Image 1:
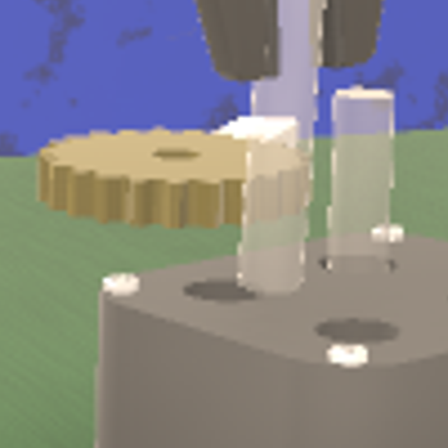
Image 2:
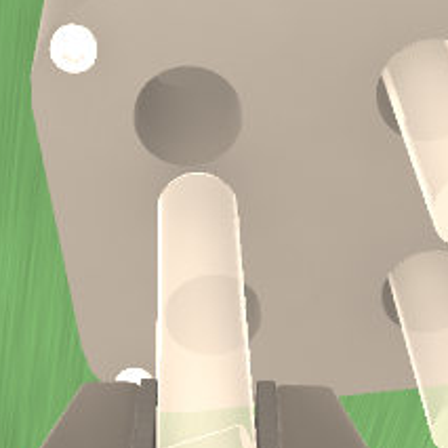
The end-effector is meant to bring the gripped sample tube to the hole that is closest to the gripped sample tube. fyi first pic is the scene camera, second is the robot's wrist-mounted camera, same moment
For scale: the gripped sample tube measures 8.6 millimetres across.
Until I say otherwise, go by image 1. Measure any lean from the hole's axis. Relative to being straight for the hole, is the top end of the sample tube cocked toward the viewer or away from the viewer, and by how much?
Toward the viewer, 4°
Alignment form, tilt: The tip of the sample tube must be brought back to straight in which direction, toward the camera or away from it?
The tip must be brought back 4° toward the camera.
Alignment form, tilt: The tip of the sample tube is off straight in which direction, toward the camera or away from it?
The tip is off straight by 4° away from the camera.
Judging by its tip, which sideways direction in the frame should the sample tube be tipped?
Right
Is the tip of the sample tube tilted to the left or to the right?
The tip is tilted to the left.
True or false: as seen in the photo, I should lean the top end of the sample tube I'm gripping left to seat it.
True
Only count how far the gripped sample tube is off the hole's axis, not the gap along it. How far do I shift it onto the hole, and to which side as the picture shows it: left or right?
6.1 mm to the left
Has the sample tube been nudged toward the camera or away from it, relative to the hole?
Toward it
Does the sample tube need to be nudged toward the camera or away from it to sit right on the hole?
Away from it
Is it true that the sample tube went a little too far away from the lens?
No
